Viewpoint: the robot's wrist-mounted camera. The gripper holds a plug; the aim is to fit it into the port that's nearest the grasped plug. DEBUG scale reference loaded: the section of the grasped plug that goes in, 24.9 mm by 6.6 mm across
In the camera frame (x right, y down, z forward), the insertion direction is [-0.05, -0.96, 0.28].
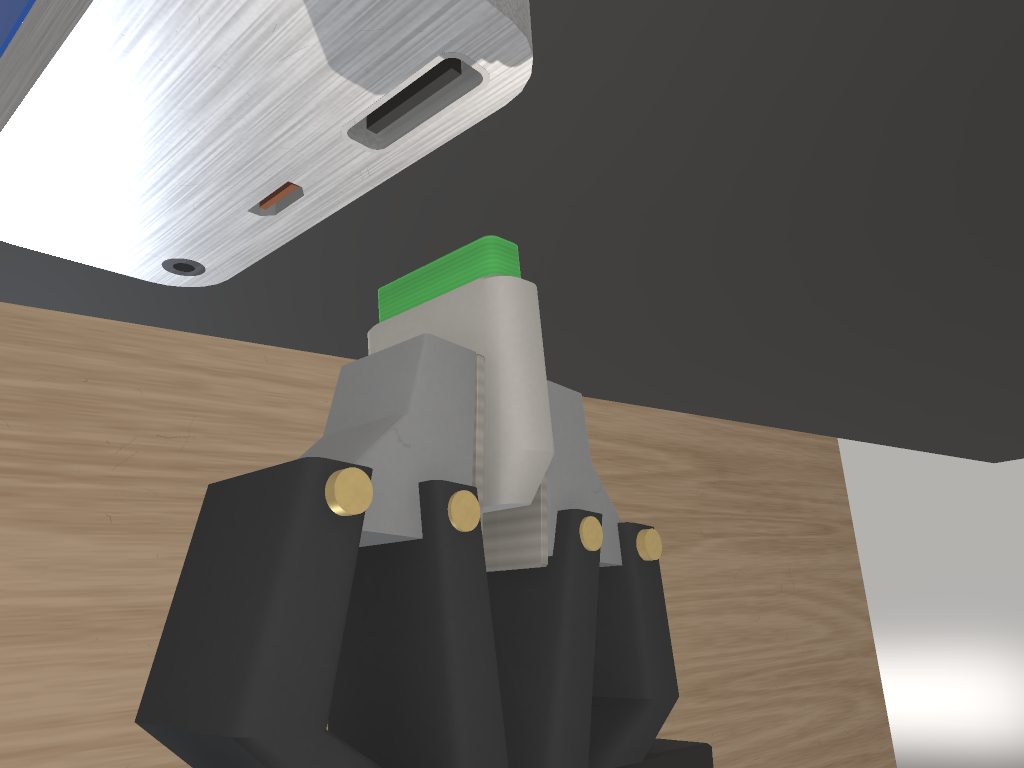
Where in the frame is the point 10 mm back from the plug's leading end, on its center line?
(448, 332)
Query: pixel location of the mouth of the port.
(411, 107)
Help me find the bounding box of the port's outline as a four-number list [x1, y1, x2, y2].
[341, 53, 488, 152]
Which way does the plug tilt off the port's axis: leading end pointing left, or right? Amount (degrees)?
2° left
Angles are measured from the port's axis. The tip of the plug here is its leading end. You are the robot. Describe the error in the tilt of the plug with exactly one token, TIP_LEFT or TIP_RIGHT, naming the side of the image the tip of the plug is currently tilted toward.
TIP_LEFT
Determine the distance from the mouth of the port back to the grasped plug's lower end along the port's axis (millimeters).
26.3
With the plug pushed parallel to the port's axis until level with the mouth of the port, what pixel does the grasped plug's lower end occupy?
(439, 116)
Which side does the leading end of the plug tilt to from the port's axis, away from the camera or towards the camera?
towards
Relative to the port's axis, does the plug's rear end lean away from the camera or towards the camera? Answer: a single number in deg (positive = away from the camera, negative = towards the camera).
2
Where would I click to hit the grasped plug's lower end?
(444, 268)
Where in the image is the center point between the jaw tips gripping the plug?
(467, 381)
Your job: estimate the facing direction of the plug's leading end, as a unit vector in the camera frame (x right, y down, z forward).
[-0.09, -0.96, 0.25]
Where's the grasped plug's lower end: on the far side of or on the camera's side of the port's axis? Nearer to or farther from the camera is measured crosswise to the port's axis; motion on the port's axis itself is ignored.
far side
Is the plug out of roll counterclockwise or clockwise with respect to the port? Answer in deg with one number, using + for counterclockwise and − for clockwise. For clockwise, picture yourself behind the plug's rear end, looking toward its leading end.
0
